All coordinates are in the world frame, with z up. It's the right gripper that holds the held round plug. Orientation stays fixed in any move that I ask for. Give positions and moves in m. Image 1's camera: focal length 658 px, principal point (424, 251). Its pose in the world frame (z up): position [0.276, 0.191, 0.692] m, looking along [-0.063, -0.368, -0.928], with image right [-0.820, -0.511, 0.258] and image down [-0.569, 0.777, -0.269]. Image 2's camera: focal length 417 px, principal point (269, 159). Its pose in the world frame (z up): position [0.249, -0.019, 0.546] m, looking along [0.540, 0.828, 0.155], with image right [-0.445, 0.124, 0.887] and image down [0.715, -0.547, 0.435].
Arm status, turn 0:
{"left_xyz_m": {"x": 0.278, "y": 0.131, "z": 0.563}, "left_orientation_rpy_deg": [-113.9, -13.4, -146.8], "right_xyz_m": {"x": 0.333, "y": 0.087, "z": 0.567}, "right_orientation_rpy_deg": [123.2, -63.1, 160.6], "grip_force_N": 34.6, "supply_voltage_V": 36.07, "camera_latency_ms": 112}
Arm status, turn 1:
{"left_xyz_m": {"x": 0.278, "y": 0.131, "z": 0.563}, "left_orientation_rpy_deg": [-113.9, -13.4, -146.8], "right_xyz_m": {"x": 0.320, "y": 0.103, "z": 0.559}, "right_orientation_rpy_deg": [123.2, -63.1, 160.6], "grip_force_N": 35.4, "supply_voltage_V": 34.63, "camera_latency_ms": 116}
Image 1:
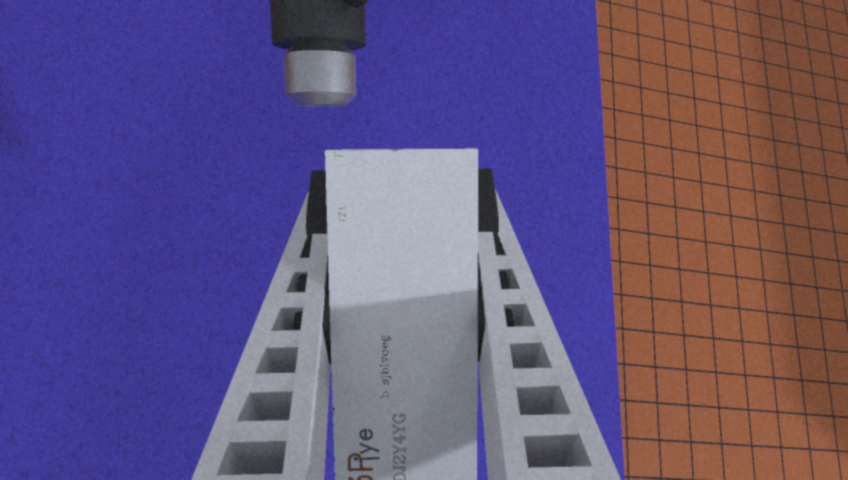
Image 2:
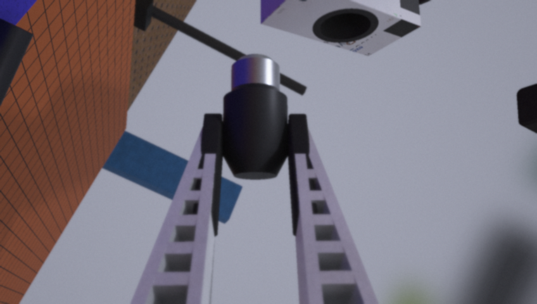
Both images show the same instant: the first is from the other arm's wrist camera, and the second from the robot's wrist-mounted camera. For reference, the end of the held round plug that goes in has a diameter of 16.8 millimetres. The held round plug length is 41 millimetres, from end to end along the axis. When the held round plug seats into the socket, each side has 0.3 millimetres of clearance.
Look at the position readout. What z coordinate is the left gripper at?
0.563 m

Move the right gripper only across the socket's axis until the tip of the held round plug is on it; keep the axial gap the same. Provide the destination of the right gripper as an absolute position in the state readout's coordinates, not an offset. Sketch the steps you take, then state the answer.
Now at {"x": 0.320, "y": 0.103, "z": 0.559}
Move by {"x": -0.017, "y": 0.001, "z": 0.027}
x: 0.320 - 0.017 = 0.303
y: 0.103 + 0.001 = 0.104
z: 0.559 + 0.027 = 0.586
So: {"x": 0.303, "y": 0.104, "z": 0.586}

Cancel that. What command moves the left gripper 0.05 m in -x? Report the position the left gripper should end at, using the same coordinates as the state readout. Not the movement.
{"x": 0.228, "y": 0.131, "z": 0.563}
